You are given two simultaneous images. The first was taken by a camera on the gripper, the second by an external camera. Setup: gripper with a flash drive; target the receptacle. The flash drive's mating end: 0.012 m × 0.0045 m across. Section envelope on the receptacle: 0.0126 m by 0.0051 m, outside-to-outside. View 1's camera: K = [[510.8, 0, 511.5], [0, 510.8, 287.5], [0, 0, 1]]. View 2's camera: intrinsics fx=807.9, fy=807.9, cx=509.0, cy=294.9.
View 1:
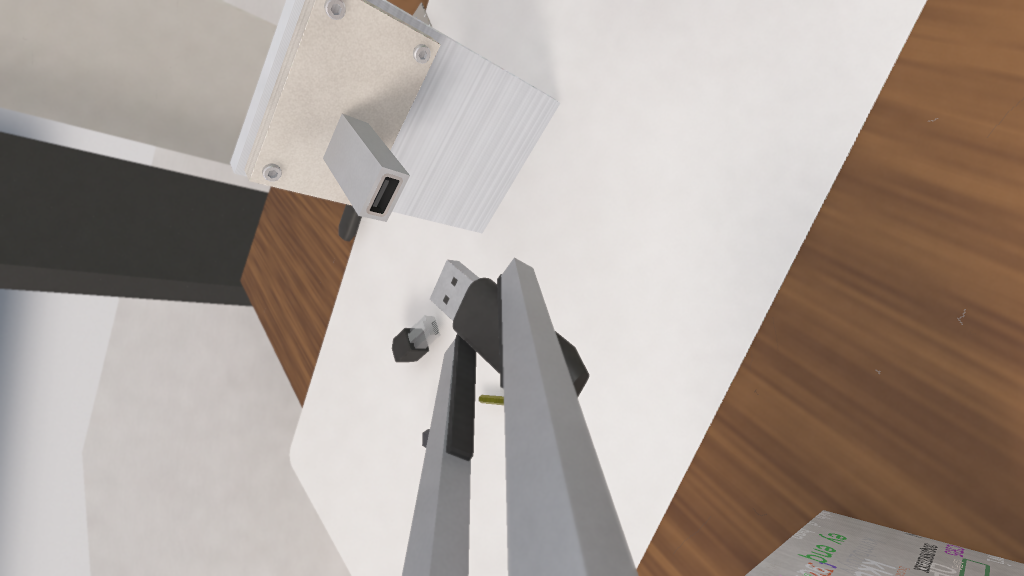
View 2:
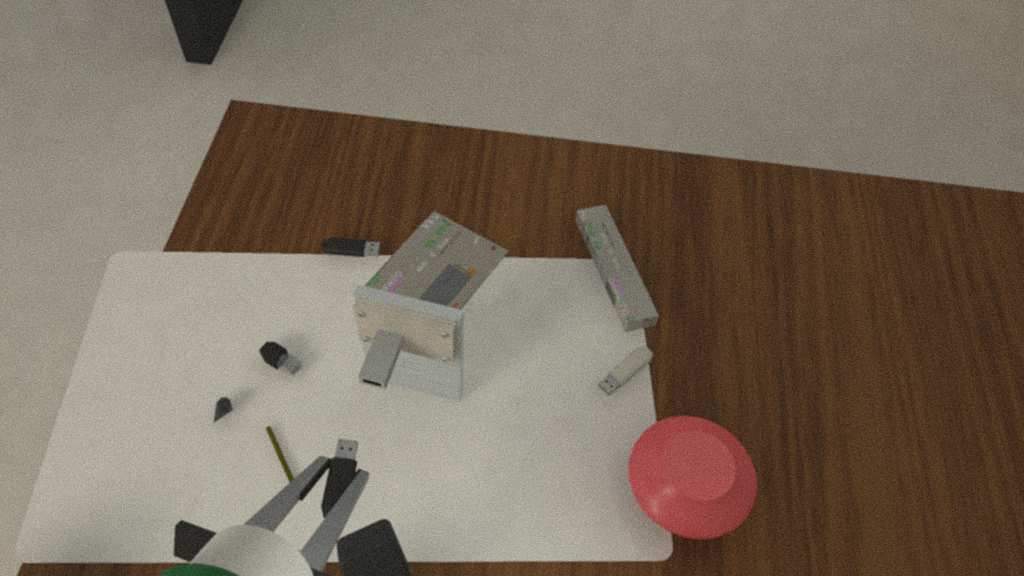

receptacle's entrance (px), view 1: [384, 195]
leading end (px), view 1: [443, 279]
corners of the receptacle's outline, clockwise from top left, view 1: [385, 176], [400, 180], [383, 214], [368, 210]
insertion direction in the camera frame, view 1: [-0.52, -0.63, 0.58]
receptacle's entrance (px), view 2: [372, 382]
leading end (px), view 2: [348, 440]
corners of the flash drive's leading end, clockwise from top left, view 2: [338, 438], [357, 440], [358, 443], [339, 441]
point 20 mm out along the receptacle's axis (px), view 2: [361, 409]
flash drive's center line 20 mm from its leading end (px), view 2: [341, 472]
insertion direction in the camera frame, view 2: [0.25, -0.79, 0.56]
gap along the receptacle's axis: 42 mm
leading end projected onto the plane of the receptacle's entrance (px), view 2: [371, 382]
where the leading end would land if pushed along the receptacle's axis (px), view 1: [384, 195]

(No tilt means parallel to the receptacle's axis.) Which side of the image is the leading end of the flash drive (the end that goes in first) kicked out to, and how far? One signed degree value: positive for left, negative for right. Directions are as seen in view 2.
9.7°

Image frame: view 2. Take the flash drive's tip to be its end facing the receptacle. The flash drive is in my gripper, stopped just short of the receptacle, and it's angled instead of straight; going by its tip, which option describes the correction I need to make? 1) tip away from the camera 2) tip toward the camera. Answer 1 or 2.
1

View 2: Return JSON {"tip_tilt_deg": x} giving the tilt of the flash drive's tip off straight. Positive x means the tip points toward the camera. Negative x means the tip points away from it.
{"tip_tilt_deg": 3.1}

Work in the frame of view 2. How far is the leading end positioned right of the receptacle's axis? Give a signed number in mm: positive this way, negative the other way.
0

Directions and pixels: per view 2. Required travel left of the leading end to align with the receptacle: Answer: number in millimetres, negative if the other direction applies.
0

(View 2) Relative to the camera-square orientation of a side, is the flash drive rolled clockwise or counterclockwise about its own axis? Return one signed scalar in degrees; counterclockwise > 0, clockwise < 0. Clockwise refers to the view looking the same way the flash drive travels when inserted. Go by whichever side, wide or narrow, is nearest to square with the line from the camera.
11.6

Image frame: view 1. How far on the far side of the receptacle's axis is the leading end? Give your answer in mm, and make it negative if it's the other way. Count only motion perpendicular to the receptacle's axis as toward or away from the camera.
0
